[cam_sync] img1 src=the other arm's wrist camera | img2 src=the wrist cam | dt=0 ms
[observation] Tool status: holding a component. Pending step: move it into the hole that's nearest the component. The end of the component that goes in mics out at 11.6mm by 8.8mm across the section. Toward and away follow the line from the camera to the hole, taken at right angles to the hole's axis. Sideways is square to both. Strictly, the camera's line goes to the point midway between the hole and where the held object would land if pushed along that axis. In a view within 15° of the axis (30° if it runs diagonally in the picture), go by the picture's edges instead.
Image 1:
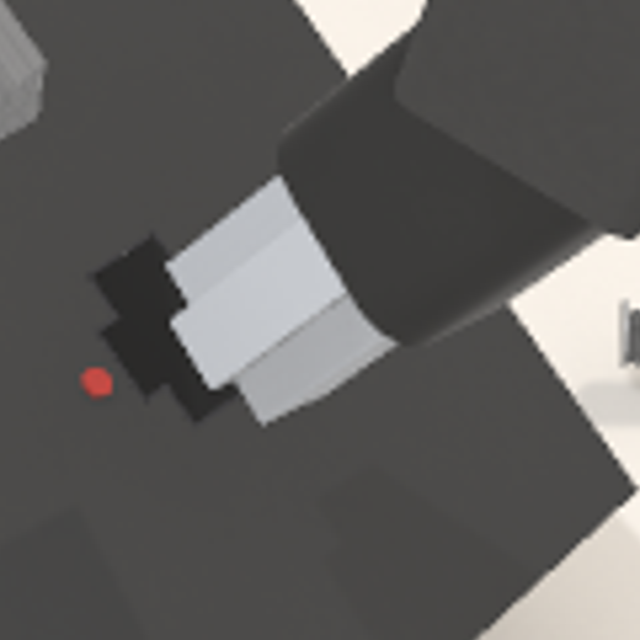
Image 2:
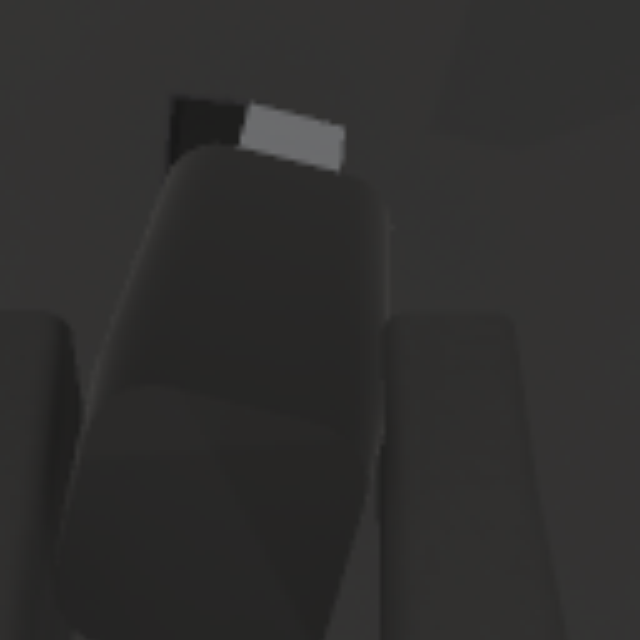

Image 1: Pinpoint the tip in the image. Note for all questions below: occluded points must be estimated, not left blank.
(245, 331)

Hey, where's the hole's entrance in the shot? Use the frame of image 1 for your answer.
(174, 329)

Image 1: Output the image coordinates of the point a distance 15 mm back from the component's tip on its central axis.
(391, 222)

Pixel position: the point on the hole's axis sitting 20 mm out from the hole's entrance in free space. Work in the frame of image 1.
(355, 200)

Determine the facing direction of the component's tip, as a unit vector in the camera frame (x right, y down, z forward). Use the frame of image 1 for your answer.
[-0.62, 0.42, 0.66]

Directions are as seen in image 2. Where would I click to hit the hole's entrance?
(211, 179)

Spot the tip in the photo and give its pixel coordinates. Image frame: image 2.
(277, 193)

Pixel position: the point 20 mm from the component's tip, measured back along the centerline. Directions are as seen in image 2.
(255, 301)

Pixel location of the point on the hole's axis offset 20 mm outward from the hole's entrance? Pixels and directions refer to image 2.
(193, 269)

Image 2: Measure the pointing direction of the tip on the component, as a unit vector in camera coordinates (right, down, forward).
[0.04, -0.40, 0.92]

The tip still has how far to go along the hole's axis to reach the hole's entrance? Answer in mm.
10.5 mm

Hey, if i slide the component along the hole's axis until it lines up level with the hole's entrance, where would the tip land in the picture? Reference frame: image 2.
(281, 150)

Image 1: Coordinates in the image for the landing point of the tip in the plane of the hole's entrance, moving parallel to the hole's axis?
(153, 395)

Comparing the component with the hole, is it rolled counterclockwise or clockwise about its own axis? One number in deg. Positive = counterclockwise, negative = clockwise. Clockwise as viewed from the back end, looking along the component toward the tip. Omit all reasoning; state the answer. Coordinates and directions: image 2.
-8

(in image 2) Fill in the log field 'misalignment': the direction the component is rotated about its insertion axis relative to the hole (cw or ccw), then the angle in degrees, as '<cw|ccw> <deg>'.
cw 8

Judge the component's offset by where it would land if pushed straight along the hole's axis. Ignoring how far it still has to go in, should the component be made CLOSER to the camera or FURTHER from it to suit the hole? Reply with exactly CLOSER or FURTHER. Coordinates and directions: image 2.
FURTHER

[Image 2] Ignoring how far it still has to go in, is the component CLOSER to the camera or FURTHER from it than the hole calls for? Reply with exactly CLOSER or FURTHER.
CLOSER

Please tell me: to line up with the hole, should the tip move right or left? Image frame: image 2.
left

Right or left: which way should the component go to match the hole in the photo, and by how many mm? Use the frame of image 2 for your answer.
Left, 4.8 mm

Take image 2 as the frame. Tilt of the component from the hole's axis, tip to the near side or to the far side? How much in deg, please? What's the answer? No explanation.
2 degrees to the near side

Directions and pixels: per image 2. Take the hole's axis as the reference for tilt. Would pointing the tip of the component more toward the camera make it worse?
Yes

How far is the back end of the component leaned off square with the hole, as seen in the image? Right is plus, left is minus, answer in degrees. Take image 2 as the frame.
-2°

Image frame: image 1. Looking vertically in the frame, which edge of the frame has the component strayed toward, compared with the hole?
The bottom edge

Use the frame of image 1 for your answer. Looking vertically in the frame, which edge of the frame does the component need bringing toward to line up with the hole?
The top edge
